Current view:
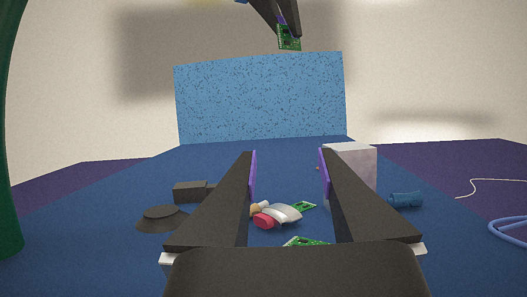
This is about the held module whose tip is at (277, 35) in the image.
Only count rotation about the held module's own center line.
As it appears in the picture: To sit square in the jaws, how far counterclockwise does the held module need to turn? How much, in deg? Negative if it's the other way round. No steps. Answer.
18
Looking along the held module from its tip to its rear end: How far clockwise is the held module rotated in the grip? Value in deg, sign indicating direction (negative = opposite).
18
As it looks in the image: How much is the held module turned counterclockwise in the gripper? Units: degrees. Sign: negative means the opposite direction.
-18
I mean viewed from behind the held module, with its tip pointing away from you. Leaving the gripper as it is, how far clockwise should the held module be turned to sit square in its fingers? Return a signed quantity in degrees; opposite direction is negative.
18
